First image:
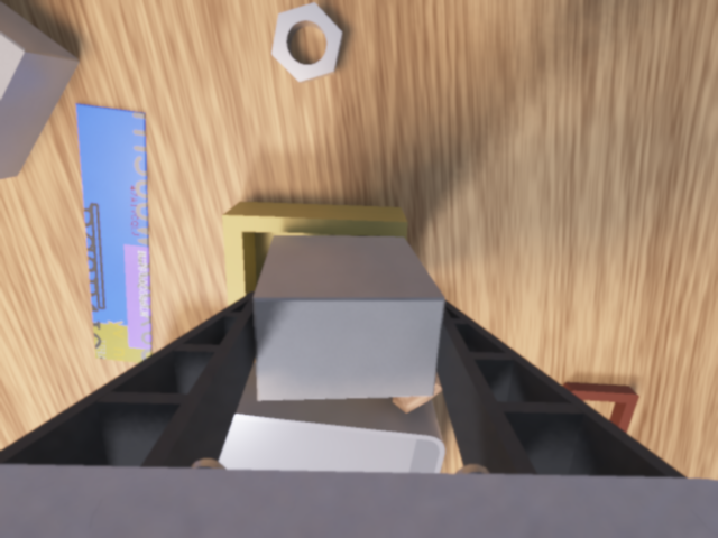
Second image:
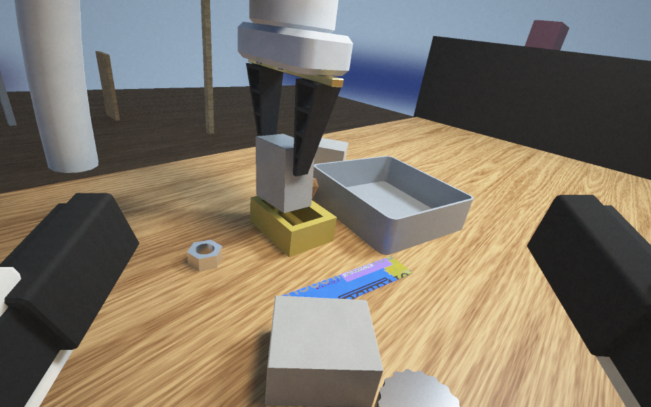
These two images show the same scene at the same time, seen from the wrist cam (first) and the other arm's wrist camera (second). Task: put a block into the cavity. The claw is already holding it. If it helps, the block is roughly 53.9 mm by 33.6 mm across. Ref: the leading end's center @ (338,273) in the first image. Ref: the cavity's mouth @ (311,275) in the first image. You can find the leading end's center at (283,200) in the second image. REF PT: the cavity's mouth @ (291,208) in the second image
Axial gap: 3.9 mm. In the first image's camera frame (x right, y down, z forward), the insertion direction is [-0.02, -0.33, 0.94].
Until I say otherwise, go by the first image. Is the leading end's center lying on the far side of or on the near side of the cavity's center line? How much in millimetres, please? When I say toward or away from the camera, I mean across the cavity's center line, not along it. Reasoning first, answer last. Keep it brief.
The first image: leading end at (338,273), cavity at (311,275)
The second image: leading end at (283,200), cavity at (291,208)
Let g be the gap along the axis, d the offset away from the first image's camera, and s the offset to the right in the first image
s ≈ 11.5 mm
In the first image it looks -3.9 mm out along the axis: 0.37 g + 0.93 d - 0.08 s = -3.9
In the second image it looks 7.2 mm out along the axis: 0.88 g + 0.23 d + 0.42 s = 7.2
Solving: g = 3.9 mm, d = -4.8 mm
Answer: 4.8 mm to the near side
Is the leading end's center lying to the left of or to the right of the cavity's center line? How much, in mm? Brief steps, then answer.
Leading end at (338,273), cavity at (311,275)
Gap along the axis ≈ 3.9 mm
Pushed straight in, it lands at (338,270)
Its miss has a component of 26.4 px right
Scale that way ≈ 2.29 px/mm
Offset = 26.4 / 2.29 = 11.5 mm
Answer: 11.5 mm right
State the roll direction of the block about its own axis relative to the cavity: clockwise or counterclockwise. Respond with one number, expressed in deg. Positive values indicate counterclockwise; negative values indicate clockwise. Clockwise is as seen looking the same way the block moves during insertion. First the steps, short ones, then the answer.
Across its leading end, its midline runs from (276,273) to (398,273)
Matched to the cavity, that would run from (276,273) to (398,273)
So it's rolled about 0°
Answer: 0
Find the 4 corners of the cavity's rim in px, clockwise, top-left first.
(241,231), (380,236), (375,317), (245,313)
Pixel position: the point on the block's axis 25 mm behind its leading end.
(341,296)
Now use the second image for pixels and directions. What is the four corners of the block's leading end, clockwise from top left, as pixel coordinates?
(257,195), (282,190), (310,206), (284,213)
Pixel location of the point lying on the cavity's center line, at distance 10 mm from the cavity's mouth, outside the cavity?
(292,199)
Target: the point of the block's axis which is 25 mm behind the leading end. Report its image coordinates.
(283,178)
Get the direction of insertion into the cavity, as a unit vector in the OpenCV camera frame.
[-0.12, 0.88, 0.45]
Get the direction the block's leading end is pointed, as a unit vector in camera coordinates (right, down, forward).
[-0.07, 0.91, 0.40]
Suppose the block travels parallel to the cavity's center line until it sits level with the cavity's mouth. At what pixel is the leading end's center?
(282,204)
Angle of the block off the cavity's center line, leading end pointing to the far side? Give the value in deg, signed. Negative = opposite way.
-4
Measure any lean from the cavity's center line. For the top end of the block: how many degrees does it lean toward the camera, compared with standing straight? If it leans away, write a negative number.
-4°
